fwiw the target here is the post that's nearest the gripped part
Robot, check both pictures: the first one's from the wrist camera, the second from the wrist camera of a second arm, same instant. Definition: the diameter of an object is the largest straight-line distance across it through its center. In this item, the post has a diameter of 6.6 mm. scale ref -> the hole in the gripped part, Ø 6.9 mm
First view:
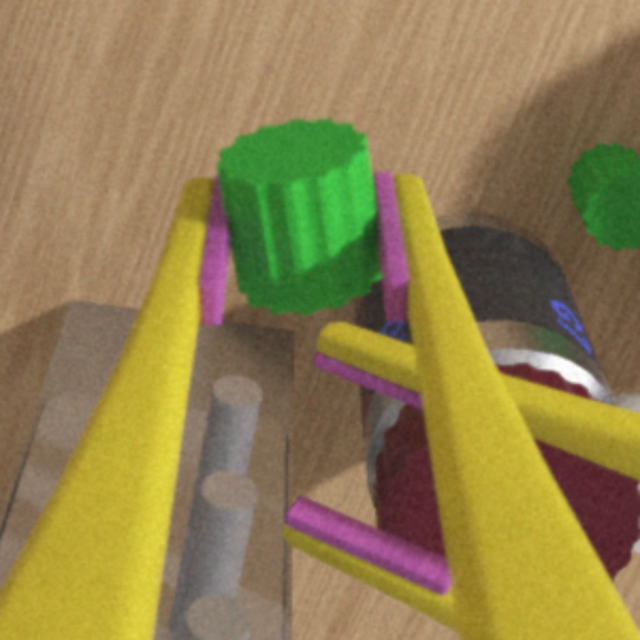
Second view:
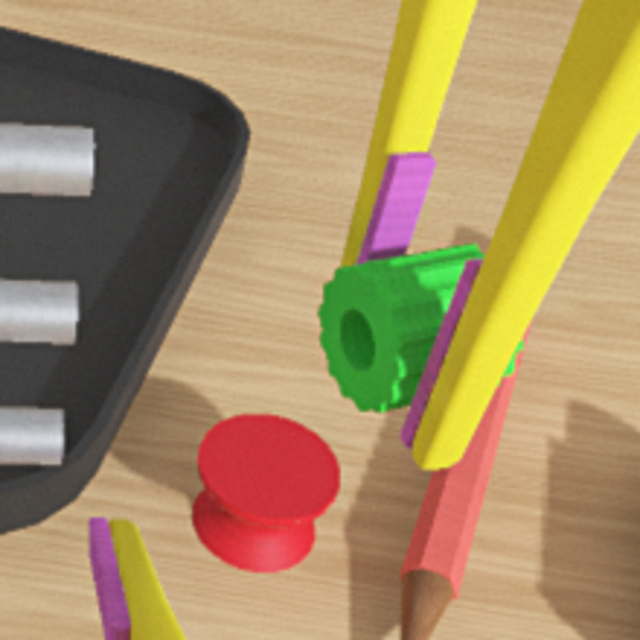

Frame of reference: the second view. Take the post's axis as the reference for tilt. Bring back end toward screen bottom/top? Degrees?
Toward screen bottom, 12°
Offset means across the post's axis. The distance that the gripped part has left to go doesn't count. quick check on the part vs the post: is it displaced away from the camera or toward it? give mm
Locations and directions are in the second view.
toward the camera, 4.0 mm
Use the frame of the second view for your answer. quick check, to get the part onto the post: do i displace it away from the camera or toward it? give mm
away from the camera, 4.0 mm
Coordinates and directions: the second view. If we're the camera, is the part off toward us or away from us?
toward us
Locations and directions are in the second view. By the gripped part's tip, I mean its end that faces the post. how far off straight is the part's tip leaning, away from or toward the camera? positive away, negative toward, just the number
-14°
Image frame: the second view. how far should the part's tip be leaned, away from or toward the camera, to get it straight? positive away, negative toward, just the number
+14°
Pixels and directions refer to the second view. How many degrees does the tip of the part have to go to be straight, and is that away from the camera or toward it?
14°, away from the camera
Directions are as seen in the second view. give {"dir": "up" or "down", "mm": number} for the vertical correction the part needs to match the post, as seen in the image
{"dir": "up", "mm": 1.8}
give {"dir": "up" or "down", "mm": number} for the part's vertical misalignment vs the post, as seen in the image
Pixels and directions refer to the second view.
{"dir": "down", "mm": 1.8}
